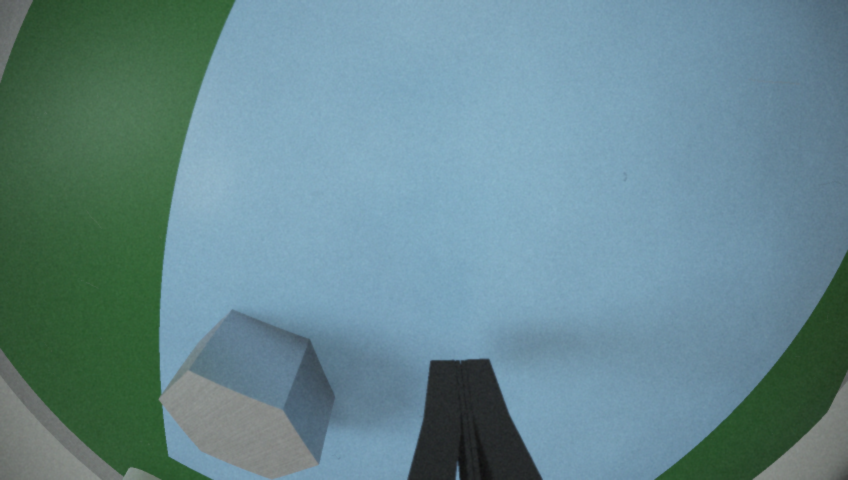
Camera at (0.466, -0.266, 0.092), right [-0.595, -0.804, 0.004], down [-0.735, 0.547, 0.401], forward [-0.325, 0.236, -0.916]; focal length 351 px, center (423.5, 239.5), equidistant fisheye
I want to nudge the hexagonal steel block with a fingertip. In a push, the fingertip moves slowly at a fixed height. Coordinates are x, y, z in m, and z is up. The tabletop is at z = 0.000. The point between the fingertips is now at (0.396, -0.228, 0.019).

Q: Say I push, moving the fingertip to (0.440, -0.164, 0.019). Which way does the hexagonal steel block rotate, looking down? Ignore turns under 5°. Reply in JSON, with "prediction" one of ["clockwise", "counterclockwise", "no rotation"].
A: {"prediction": "counterclockwise"}

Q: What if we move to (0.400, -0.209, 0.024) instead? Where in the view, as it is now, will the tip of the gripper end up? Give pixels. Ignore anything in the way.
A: (398, 411)

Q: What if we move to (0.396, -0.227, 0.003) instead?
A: (453, 350)

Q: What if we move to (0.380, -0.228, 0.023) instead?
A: (486, 418)

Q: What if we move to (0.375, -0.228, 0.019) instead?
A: (491, 413)
